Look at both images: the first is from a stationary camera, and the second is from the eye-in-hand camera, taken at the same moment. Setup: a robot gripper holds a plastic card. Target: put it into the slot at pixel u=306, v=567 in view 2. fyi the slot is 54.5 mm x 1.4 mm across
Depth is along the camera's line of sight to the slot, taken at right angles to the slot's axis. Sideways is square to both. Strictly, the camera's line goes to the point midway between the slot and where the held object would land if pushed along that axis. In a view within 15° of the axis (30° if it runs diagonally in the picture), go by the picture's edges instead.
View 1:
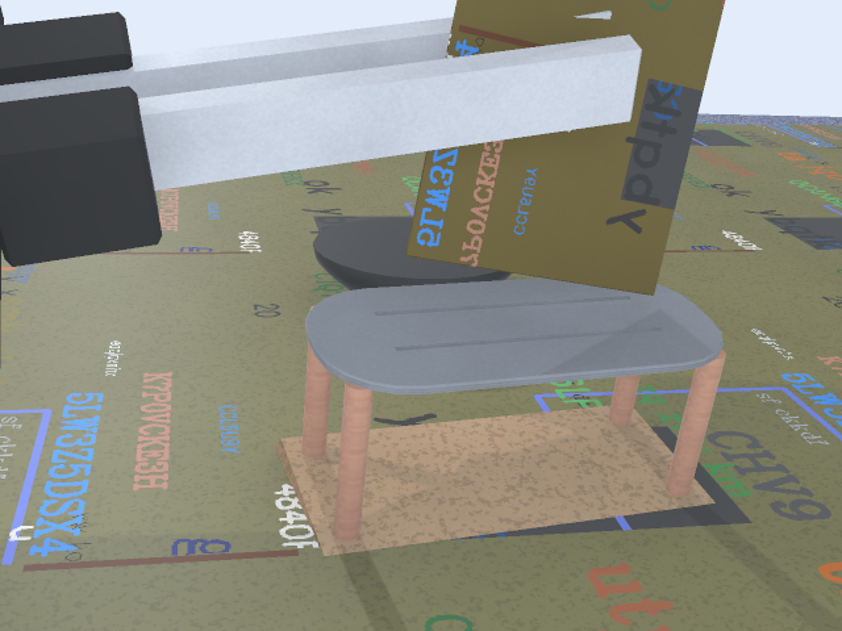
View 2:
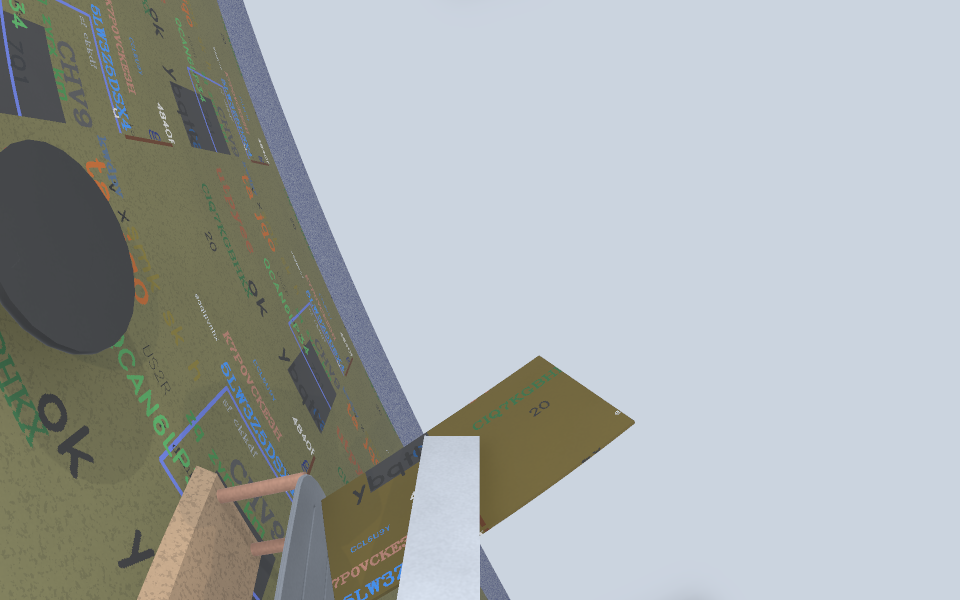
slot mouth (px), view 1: (507, 305)
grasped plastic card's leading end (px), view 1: (534, 276)
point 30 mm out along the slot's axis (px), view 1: (529, 162)
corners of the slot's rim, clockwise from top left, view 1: (378, 312), (624, 296), (627, 299), (380, 315)
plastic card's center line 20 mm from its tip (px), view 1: (557, 175)
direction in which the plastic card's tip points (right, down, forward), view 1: [-0.20, 0.97, 0.17]
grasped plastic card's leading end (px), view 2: (328, 552)
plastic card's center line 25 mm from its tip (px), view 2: (400, 507)
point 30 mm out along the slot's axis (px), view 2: (409, 547)
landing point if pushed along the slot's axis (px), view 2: (308, 556)
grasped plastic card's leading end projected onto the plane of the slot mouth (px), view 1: (530, 304)

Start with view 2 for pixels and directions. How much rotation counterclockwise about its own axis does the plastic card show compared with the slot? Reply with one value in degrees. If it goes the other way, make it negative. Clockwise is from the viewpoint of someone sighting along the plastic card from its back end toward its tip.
-2.4

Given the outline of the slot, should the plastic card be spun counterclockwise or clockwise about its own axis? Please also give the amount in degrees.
counterclockwise, 2.4 degrees

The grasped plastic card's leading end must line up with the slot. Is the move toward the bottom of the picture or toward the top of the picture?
down

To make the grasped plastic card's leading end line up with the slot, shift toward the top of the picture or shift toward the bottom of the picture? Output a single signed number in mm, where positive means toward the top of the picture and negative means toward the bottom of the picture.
-3

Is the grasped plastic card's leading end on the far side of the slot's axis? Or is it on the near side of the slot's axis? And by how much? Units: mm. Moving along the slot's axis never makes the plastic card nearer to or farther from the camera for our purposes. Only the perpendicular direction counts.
far side, 4 mm

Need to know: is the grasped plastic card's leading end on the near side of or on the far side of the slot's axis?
far side

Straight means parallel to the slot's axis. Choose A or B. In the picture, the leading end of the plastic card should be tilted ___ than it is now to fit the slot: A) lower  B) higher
B

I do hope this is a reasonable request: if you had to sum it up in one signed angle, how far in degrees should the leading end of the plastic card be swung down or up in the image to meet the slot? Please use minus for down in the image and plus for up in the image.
+18.9°

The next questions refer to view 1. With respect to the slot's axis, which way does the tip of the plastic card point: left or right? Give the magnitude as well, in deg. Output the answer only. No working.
left, 3.4 degrees

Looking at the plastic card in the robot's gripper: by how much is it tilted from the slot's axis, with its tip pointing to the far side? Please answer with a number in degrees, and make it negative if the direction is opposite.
-18.7

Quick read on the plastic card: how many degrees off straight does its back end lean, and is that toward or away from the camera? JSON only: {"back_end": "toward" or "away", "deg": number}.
{"back_end": "away", "deg": 18.7}
